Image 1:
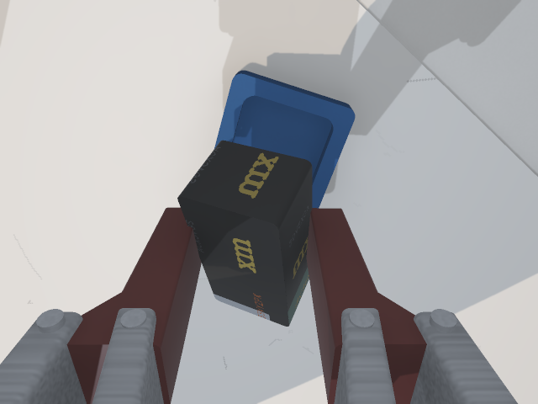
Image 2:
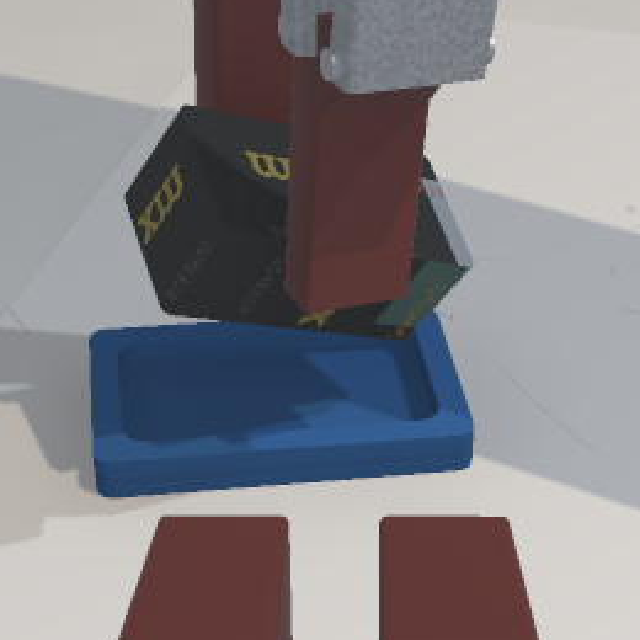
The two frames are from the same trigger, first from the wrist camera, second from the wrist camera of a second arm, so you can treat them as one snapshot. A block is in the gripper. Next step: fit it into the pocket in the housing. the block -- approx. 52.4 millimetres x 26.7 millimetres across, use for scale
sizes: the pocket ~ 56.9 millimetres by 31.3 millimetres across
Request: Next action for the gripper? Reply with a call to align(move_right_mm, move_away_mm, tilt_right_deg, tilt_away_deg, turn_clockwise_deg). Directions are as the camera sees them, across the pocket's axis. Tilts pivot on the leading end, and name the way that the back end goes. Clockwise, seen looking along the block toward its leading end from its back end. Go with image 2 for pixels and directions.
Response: align(0.4, -2.5, -30, 13, 17)
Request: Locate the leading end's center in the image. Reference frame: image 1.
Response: (271, 213)
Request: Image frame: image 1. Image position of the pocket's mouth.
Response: (266, 183)
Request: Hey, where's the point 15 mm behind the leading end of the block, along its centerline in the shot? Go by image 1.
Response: (250, 252)
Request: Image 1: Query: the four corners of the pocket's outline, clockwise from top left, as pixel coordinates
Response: (245, 92), (337, 121), (283, 259), (205, 237)
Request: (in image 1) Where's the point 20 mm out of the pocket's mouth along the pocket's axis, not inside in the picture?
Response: (263, 208)
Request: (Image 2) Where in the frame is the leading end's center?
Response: (270, 268)
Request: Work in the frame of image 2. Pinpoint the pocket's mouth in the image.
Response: (275, 380)
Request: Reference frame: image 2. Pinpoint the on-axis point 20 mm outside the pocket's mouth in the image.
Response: (273, 287)
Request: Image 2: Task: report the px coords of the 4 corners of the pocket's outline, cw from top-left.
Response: (117, 343), (413, 323), (442, 418), (122, 442)
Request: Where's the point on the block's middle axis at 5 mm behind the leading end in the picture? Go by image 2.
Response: (284, 250)
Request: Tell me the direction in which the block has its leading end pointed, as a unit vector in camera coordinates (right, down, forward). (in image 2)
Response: [-0.54, 0.54, 0.65]
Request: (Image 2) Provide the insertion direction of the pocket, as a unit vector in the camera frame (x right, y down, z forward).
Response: [-0.03, 0.78, 0.63]
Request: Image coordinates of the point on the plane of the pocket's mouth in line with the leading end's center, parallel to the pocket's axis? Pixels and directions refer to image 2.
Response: (273, 372)
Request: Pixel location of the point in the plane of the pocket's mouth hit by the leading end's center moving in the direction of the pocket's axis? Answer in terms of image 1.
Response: (273, 185)
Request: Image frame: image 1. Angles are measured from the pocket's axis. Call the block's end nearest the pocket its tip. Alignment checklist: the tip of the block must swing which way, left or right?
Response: left
